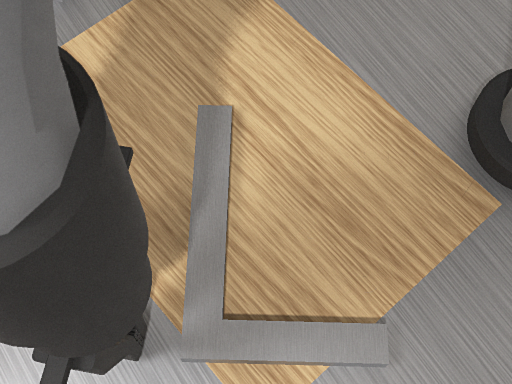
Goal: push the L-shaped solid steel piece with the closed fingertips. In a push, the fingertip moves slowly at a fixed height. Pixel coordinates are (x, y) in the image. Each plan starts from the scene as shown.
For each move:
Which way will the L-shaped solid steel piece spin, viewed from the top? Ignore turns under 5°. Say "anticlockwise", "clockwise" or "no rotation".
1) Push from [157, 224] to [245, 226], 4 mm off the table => clockwise
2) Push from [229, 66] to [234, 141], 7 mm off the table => no rotation
